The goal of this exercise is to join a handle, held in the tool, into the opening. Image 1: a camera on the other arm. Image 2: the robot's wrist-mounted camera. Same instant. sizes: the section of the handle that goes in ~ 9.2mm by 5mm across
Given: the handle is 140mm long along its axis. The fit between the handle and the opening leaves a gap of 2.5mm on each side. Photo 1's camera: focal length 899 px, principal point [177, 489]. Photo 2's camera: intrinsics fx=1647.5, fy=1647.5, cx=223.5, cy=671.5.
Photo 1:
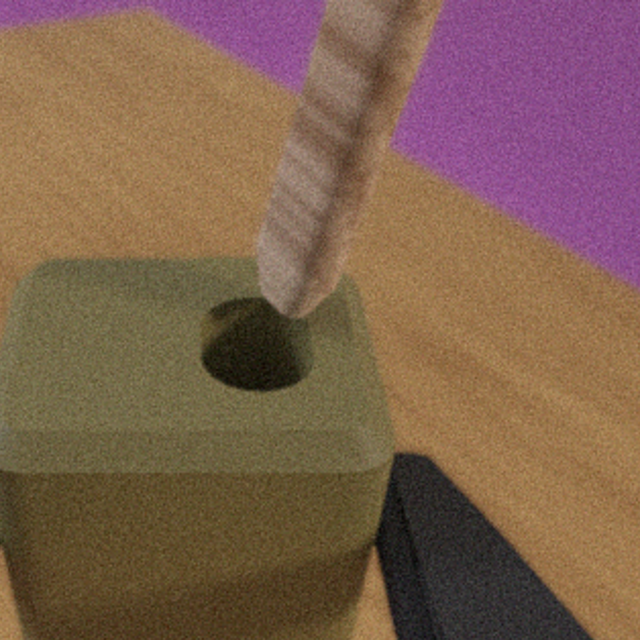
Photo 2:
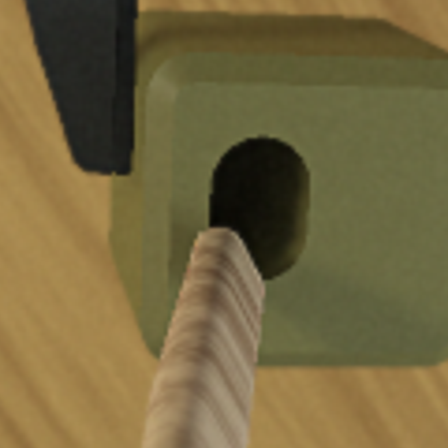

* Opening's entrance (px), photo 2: [259, 210]
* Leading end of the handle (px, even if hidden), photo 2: [230, 262]
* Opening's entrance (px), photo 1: [256, 341]

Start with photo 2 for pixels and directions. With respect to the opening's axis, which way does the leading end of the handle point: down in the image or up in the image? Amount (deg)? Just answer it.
Down, 1°
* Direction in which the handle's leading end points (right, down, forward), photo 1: [-0.19, 0.68, 0.71]
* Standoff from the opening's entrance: 1.1 mm

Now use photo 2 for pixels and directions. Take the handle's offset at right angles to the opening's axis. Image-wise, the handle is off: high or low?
Low

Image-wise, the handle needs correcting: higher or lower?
Higher

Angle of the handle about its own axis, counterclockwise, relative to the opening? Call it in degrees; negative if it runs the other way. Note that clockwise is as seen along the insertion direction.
31
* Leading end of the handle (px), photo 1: [284, 300]
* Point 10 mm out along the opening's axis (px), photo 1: [262, 241]
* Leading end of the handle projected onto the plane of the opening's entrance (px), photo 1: [283, 310]

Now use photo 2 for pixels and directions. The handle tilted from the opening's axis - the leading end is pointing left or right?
Right

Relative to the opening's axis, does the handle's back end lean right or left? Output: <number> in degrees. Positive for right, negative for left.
-12
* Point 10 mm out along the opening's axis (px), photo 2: [277, 234]
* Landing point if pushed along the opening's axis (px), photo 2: [229, 259]
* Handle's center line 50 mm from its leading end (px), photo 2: [198, 423]
